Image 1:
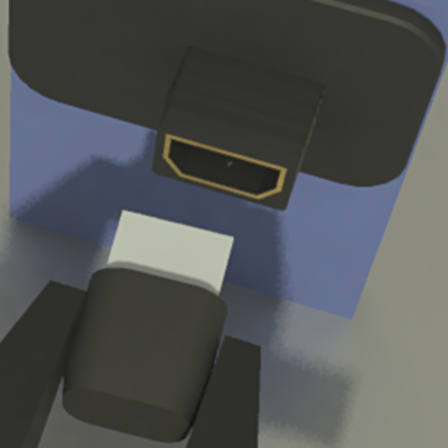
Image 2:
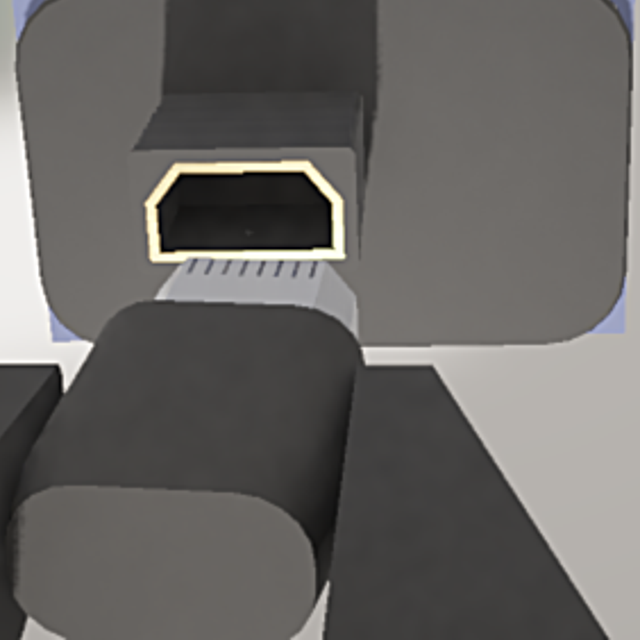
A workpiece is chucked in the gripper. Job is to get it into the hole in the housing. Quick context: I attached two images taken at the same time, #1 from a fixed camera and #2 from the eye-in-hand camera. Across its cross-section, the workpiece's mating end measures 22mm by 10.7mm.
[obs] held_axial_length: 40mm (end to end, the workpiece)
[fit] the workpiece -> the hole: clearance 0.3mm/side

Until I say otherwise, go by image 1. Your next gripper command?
Tilt the workpiece's back end 4 degrees left, pivoting on its tip. Shift the workpiece 4.2 mm right and 1.4 mm to the far side. Then slide it straight in.

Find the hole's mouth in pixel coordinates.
(222, 169)

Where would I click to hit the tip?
(175, 236)

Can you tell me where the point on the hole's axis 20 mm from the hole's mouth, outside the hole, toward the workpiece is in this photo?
(192, 253)

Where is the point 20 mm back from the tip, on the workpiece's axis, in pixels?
(150, 324)

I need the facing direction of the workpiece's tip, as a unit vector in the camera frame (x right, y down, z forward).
[0.28, -0.90, 0.34]

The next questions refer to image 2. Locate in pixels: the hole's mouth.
(244, 211)

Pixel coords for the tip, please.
(258, 300)

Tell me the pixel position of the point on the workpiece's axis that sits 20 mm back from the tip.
(217, 412)

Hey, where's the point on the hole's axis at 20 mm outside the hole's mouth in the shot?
(218, 293)

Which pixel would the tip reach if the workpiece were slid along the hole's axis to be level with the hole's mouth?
(277, 223)

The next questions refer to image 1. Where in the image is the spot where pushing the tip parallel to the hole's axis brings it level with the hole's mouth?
(203, 159)
